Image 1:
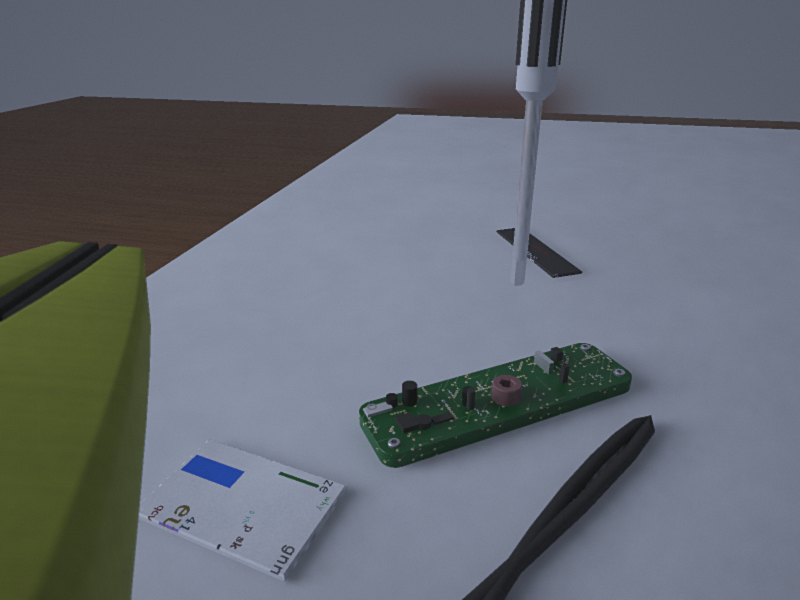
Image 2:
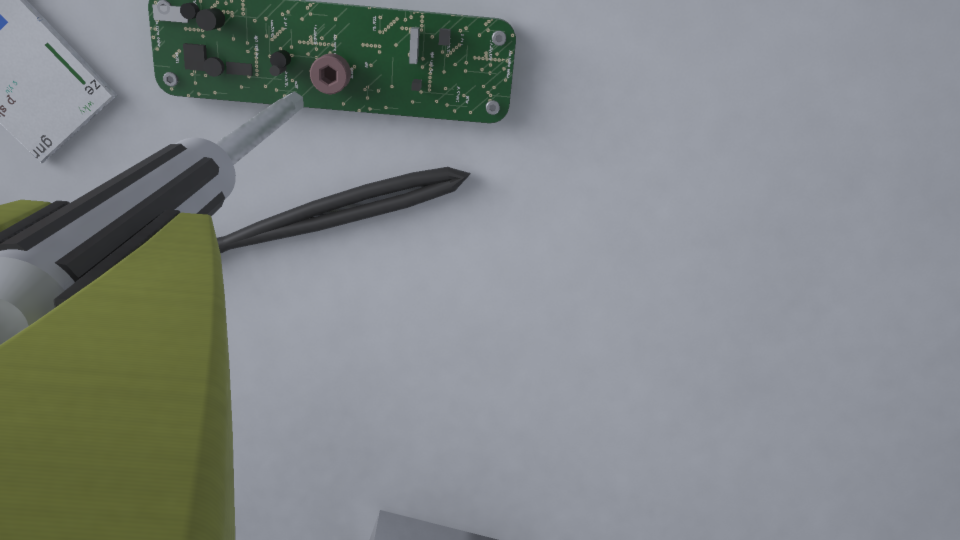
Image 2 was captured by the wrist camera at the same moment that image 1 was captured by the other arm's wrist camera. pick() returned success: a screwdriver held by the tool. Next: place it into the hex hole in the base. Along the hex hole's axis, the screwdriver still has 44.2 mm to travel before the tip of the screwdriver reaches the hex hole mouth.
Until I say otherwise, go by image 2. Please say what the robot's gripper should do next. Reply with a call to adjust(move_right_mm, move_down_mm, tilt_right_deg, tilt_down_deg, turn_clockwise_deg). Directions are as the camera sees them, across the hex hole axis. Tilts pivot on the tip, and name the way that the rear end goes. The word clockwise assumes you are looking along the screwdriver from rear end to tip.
adjust(-0.2, 0.0, 0, 0, 0)
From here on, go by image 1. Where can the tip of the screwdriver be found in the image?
(517, 283)
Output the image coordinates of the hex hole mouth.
(507, 382)
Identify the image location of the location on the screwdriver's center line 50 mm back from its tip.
(530, 143)
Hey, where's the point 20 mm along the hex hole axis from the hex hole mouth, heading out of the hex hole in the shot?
(511, 340)
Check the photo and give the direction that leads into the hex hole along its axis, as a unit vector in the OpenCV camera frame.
[0.01, 0.88, 0.47]
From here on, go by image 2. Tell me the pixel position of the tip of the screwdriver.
(295, 101)
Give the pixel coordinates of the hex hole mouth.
(328, 75)
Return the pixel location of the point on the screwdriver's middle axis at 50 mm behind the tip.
(232, 148)
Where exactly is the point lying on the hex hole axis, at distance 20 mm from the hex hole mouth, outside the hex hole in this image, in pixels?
(314, 85)
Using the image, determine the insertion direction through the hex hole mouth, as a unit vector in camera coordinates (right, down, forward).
[0.00, -0.40, 0.91]
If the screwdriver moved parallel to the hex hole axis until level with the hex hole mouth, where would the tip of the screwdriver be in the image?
(329, 75)
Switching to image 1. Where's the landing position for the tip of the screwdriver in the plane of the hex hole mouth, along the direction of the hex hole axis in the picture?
(507, 382)
